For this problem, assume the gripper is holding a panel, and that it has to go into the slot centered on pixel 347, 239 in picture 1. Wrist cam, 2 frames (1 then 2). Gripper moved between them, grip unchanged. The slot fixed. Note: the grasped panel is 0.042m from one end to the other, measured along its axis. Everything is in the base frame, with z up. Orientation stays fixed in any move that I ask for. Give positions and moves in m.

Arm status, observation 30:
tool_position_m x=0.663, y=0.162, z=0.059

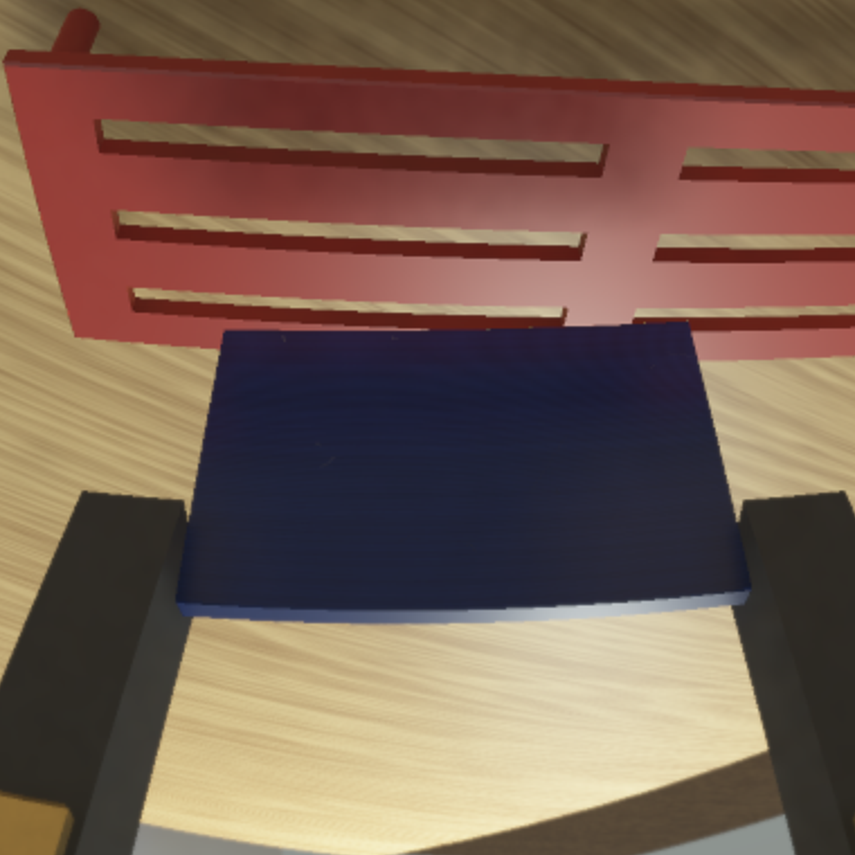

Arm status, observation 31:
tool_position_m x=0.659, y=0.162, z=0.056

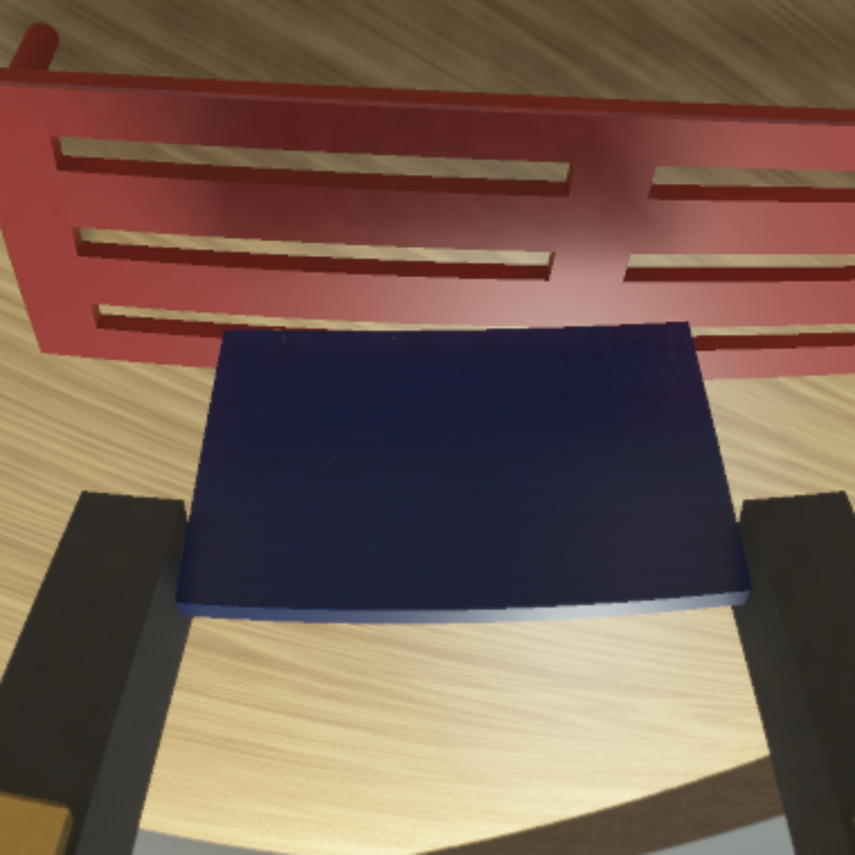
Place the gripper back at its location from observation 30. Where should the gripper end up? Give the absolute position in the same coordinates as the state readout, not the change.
x=0.663, y=0.162, z=0.059

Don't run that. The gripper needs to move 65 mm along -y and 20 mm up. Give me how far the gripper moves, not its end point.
x=0.000, y=-0.065, z=0.020
